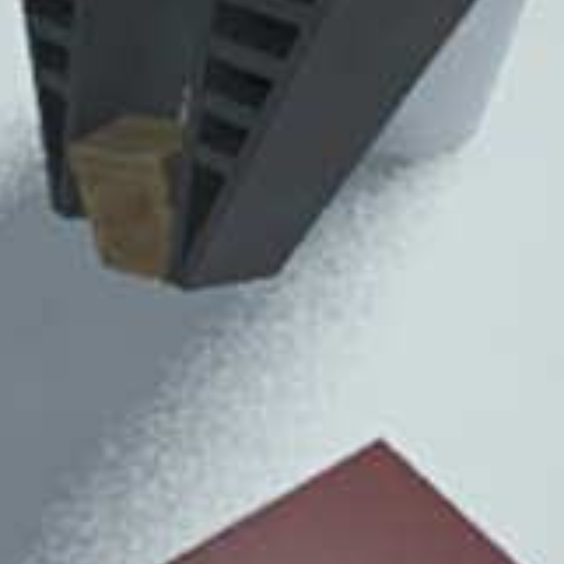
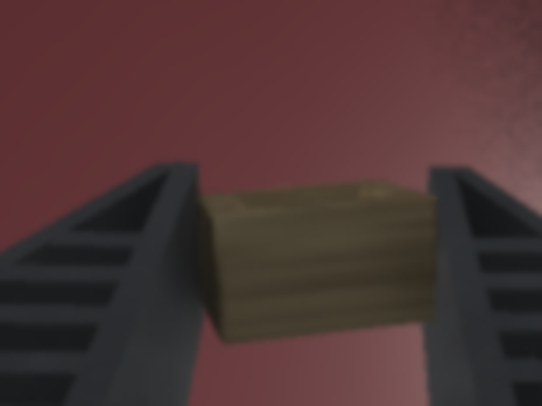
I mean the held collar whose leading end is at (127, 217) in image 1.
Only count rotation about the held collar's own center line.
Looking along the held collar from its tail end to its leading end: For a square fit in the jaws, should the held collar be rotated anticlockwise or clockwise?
anticlockwise
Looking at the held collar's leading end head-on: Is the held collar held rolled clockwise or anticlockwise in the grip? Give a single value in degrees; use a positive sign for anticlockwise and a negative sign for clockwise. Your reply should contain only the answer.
+12.5
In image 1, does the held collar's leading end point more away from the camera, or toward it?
toward
